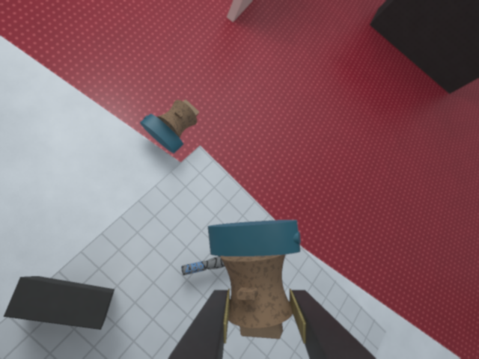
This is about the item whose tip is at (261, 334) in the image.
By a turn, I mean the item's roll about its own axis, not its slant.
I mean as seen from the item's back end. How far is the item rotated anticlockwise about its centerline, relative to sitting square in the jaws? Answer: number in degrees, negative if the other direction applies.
-19

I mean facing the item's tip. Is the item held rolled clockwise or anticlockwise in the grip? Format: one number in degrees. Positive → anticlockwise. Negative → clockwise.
19

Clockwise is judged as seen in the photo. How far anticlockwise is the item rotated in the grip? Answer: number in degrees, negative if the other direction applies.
-19

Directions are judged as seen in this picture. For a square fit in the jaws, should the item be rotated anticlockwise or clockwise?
Anticlockwise
